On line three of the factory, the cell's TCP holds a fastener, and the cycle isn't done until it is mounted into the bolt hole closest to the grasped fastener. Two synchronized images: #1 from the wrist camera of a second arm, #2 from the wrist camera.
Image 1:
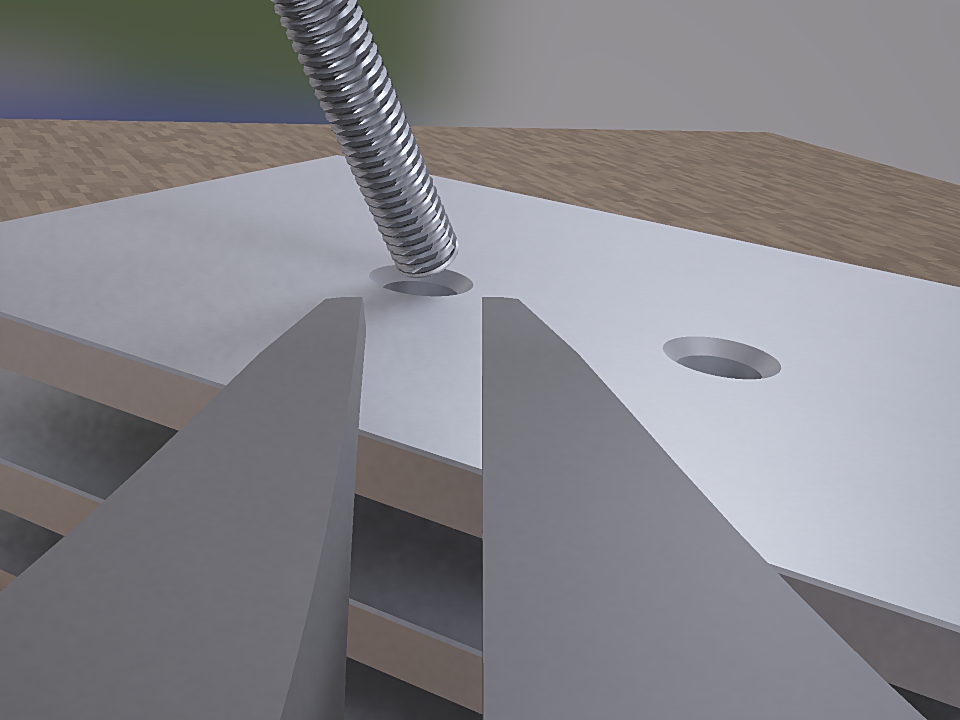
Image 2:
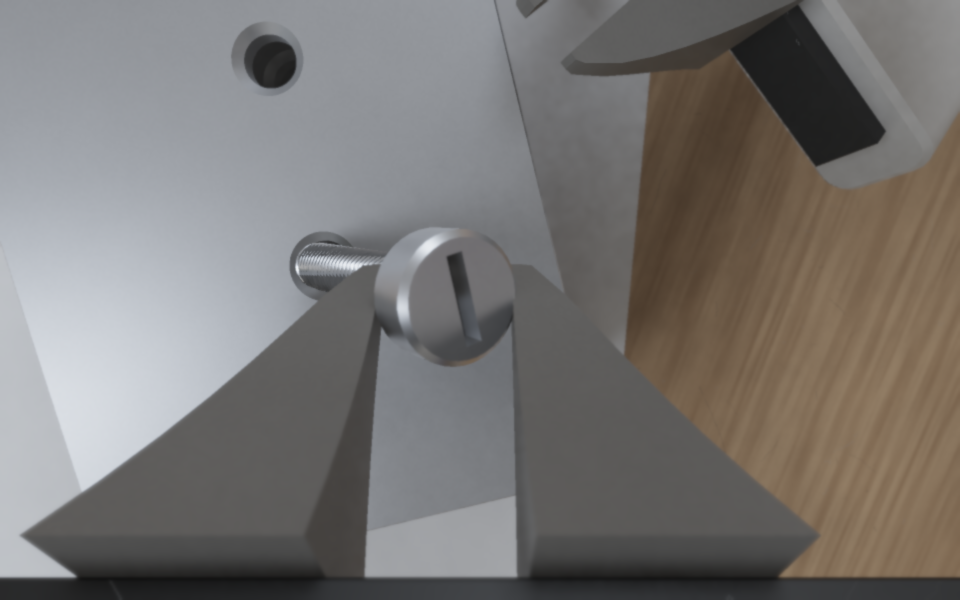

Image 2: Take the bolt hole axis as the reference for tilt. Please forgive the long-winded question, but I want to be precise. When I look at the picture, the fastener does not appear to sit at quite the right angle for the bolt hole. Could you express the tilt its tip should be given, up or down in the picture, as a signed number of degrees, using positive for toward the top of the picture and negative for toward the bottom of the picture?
-2°
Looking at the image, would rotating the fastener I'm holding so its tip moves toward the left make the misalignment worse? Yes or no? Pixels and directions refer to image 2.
Yes
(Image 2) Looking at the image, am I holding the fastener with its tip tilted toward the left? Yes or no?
Yes
